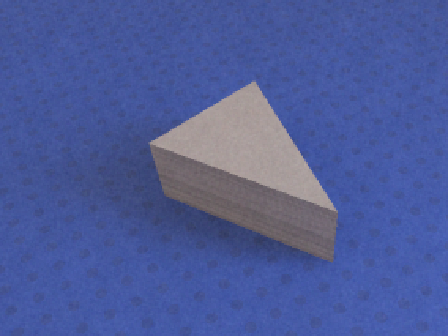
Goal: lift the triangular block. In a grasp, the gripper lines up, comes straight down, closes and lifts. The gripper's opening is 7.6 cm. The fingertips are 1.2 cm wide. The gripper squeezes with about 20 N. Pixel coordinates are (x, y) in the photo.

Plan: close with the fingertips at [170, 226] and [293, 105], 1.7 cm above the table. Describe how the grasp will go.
It's held firmly, and lifts cleanly.
